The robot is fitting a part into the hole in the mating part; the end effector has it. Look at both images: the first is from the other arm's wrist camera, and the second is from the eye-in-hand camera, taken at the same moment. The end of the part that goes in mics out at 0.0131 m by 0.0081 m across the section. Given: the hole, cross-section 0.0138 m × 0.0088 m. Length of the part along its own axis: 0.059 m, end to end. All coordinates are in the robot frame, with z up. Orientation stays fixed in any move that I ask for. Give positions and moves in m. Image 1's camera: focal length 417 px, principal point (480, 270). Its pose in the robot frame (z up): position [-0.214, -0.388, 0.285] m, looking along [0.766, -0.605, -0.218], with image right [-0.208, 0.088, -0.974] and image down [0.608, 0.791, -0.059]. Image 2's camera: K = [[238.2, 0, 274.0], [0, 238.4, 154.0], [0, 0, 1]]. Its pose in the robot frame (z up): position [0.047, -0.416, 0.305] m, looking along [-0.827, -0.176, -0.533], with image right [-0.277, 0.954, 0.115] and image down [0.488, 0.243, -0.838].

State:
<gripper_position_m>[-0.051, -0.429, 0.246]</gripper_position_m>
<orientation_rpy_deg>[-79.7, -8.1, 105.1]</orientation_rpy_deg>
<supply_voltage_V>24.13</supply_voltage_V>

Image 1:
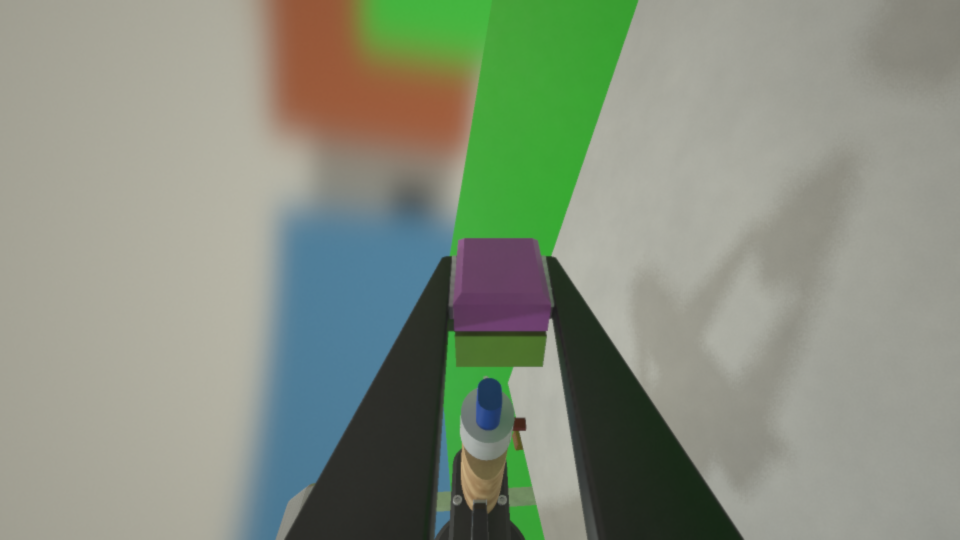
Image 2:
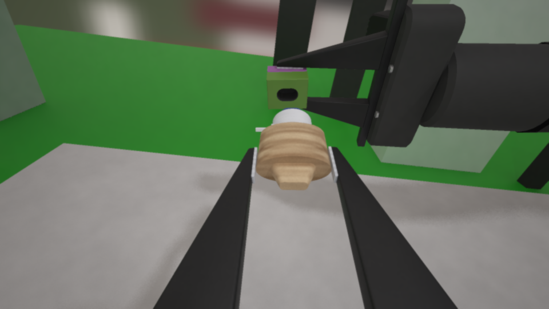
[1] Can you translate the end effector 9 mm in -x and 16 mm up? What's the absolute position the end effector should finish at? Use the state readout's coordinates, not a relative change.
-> [-0.060, -0.429, 0.262]
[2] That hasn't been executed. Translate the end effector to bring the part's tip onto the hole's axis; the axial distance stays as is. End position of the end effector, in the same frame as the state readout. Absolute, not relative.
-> [-0.051, -0.431, 0.244]
